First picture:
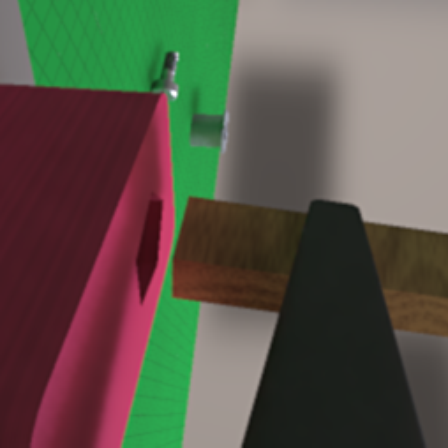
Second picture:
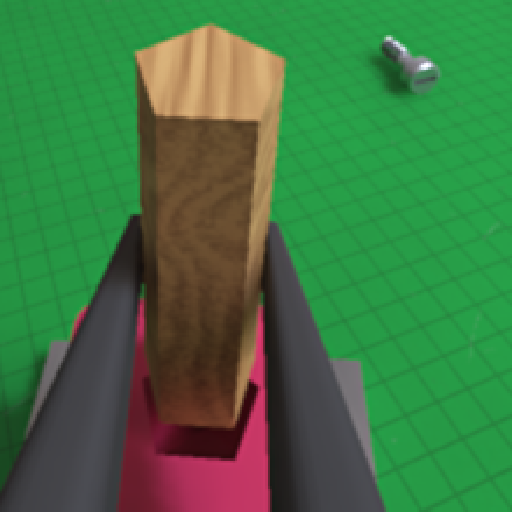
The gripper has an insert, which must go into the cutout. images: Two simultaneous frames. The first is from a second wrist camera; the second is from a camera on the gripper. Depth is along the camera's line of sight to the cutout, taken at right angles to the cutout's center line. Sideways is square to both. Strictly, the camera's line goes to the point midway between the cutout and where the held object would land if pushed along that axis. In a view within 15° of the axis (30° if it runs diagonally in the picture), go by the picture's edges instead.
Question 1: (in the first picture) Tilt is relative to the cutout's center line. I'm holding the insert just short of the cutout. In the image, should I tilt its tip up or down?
Down

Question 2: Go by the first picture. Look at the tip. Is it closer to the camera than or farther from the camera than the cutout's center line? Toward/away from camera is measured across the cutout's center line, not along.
farther

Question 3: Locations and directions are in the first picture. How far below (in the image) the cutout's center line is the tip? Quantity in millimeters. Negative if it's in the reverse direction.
-0.8

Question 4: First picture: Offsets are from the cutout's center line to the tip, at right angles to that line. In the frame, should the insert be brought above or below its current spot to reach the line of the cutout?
Below

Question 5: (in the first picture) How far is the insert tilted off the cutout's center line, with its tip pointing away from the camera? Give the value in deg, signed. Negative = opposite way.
0
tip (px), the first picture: x=183, y=241
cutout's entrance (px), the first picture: x=150, y=243
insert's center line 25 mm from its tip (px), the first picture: x=291, y=257
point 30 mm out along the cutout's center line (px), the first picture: x=283, y=249
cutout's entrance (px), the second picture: x=199, y=402
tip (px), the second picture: x=198, y=374
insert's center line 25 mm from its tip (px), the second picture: x=201, y=294
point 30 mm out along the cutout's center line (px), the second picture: x=194, y=299
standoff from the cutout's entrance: 7.2 mm
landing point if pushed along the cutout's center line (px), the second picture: x=199, y=397
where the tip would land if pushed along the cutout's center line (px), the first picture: x=151, y=240
